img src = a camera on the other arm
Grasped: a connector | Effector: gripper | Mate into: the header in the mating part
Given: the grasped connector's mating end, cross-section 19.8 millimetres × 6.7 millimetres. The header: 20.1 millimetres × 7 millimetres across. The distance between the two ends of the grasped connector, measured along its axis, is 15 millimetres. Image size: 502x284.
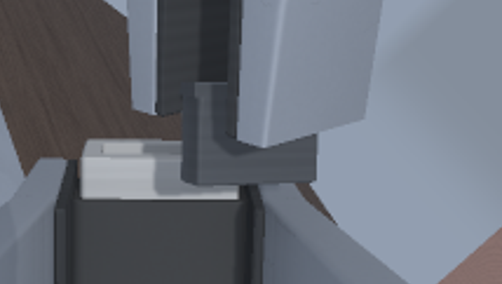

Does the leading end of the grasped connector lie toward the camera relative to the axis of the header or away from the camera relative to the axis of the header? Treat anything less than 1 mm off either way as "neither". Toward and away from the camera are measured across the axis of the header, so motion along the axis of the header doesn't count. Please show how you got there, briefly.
Leading end at (249, 181), header at (160, 148)
Gap along the axis ≈ 1.2 mm
Pushed straight in, it lands at (249, 189)
Its miss has a component of 38.2 px toward the camera
Scale that way ≈ 1.68 px/mm
Offset = 38.2 / 1.68 = 22.7 mm
Answer: Toward
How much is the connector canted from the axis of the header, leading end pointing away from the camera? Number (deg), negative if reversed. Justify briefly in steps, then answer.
If it were straight, the connector would be seen about 74° from end-on
It's seen about 83° from end-on
Its tail end leans 83 - 74 = 9° away from the camera, so its leading end points toward the camera
Answer: -9
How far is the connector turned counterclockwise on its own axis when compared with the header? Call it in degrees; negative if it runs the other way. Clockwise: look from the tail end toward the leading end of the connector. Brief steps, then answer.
Across its leading end, its midline runs from (187, 184) to (307, 179)
Matched to the header, that would run from (183, 181) to (314, 182)
So it's rolled about 20° counterclockwise
Answer: 20
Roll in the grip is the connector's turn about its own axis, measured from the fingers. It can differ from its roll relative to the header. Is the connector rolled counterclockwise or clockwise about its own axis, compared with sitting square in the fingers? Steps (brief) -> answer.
Across its leading end, its midline runs from (187, 184) to (307, 179)
Square in the fingers, that would run from (203, 187) to (291, 177)
So it's rolled about 23° clockwise
Answer: Clockwise
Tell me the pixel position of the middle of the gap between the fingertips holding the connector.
(248, 113)
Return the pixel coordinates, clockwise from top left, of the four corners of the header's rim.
(103, 143), (218, 144), (220, 154), (100, 153)
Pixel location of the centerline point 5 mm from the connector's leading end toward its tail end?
(250, 148)
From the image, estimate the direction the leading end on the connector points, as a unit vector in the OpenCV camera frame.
[-0.02, 1.00, 0.03]
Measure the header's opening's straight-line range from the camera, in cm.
16.9 cm
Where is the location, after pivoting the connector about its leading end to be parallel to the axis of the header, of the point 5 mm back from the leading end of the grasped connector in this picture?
(250, 149)
